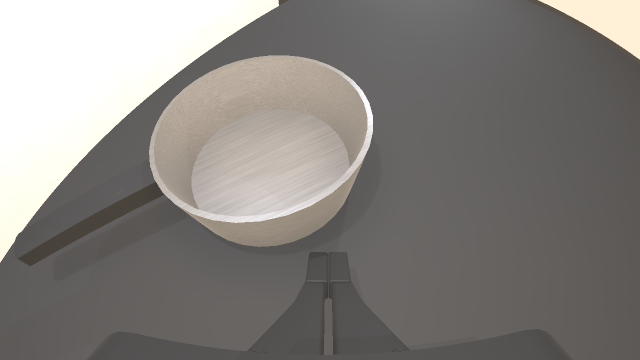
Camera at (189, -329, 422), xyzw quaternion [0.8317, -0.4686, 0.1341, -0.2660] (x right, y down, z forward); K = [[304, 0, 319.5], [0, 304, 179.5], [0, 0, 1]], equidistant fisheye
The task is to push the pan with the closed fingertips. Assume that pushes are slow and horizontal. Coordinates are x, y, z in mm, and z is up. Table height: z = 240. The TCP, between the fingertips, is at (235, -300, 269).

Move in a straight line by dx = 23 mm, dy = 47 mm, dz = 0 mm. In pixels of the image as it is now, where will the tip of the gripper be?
(280, 190)

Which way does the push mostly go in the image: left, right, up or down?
up

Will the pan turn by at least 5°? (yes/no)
no
